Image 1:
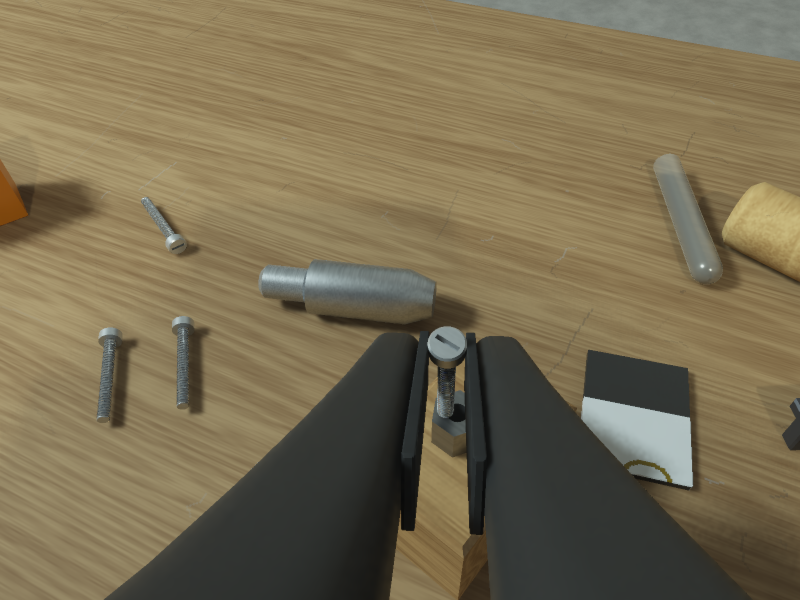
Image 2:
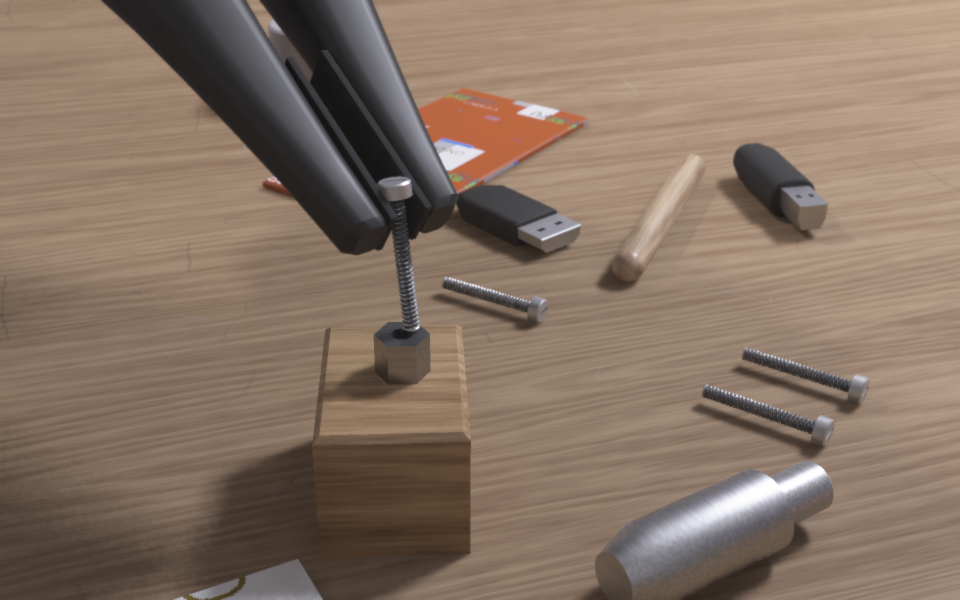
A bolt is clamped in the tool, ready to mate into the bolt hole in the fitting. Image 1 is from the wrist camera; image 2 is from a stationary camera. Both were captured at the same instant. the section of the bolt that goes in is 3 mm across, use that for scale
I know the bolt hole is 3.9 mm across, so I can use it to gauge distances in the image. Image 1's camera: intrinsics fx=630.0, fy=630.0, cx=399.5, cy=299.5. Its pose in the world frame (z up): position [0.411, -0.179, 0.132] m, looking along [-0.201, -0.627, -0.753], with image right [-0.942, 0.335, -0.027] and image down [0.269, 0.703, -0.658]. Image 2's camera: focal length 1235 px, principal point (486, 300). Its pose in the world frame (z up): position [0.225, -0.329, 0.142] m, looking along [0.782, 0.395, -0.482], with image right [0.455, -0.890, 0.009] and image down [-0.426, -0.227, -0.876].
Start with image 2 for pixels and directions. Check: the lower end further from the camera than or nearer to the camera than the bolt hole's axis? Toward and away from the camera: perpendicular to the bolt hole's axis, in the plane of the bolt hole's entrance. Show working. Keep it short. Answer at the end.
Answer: Image 2: lower end at (411, 328), bolt hole at (401, 334)
Image 1: lower end at (445, 410), bolt hole at (457, 412)
Let g be the gap along the axis, d the offset away from image 2's camera, and s the offset to the right in image 2
s ≈ 1.8 mm
In image 2 it looks 0.9 mm out along the axis: 0.86 g + 0.51 d = 0.9
In image 1 it looks 0.1 mm out along the axis: 0.52 g - 0.73 d + 0.45 s = 0.1
Solving: g = 0.3 mm, d = 1.2 mm
Answer: Further

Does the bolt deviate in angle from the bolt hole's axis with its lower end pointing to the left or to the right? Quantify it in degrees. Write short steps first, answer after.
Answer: Lower end at (411, 328)
20 mm back along its center line: (398, 219)
If it were straight, that would be at (409, 224)
The difference has a component of 10.9 px to the left
At about 5.96 px/mm, that's 10.9 / 5.96 = 1.8 mm
Its back end leans asin(1.8 / 20) = 5° that way, so its lower end points to the right
Answer: Right, 5°

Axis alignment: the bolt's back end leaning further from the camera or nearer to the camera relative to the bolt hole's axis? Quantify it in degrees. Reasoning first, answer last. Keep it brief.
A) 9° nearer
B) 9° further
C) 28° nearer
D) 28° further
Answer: Lower end at (411, 328)
20 mm back along its center line: (398, 219)
If it were straight, that would be at (409, 224)
The difference has a component of 7.6 px further from the camera
At about 2.54 px/mm, that's 7.6 / 2.54 = 3.0 mm
Its back end leans asin(3.0 / 20) = 9° that way, so its lower end points nearer to the camera
Answer: B

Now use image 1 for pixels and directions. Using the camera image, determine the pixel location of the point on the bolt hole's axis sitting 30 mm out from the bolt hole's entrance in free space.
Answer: (465, 304)

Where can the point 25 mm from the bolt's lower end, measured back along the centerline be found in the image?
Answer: (447, 348)

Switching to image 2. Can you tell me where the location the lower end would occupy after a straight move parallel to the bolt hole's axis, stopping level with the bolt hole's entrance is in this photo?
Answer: (411, 330)

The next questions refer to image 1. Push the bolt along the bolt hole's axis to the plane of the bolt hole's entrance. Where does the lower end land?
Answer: (445, 411)

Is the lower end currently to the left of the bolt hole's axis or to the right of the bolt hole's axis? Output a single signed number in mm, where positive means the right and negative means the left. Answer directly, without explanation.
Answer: -2.1

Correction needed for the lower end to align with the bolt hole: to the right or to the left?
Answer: Right
